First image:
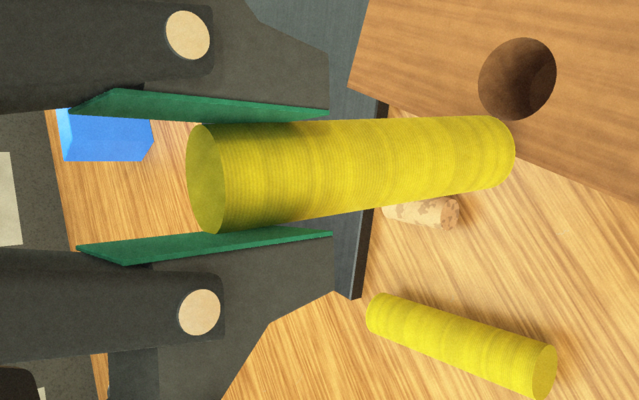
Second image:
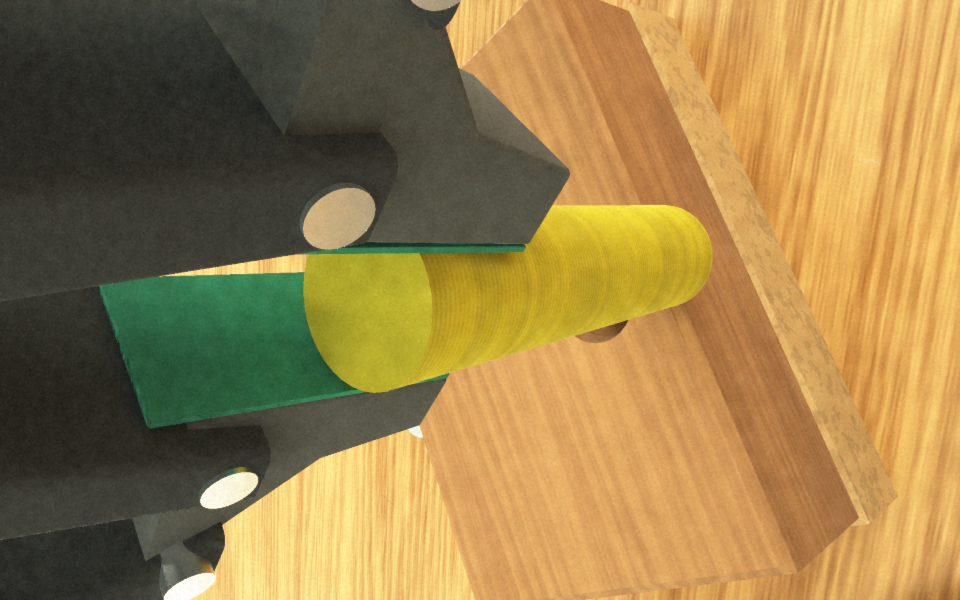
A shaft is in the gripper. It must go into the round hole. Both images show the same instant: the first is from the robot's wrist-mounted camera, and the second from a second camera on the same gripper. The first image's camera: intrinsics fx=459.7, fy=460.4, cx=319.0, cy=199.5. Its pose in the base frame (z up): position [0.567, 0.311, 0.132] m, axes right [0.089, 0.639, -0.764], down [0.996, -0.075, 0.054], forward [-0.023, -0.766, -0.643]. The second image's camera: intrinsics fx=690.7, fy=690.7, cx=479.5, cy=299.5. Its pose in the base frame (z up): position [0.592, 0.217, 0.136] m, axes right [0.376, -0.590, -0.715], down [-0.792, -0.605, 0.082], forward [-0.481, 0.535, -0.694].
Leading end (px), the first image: (482, 152)
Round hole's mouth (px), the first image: (514, 79)
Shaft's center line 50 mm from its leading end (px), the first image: (269, 174)
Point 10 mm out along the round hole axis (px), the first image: (487, 73)
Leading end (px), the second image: (661, 256)
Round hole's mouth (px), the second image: (591, 295)
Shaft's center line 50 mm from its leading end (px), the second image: (444, 288)
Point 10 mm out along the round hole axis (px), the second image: (553, 300)
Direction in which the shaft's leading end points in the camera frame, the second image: [0.61, -0.11, 0.78]
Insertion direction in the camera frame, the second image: [0.71, -0.08, 0.69]
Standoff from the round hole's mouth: 1.2 mm
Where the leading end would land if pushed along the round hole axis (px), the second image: (666, 256)
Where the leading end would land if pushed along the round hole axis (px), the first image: (485, 152)
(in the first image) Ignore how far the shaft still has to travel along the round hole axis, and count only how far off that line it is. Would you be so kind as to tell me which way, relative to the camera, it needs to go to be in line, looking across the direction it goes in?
Toward the camera
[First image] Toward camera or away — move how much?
3.2 mm toward the camera.
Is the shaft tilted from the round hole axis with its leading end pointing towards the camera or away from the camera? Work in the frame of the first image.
Towards
